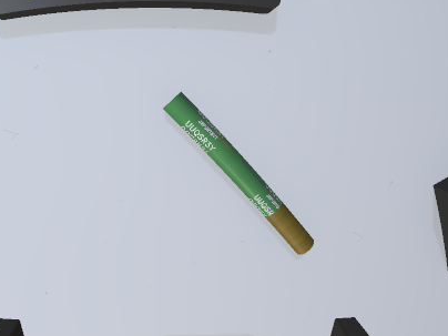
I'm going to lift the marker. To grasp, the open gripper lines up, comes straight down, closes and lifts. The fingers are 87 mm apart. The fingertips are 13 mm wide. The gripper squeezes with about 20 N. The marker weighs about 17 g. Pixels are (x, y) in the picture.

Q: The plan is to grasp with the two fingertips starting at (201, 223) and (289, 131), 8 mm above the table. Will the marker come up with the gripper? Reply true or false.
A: true
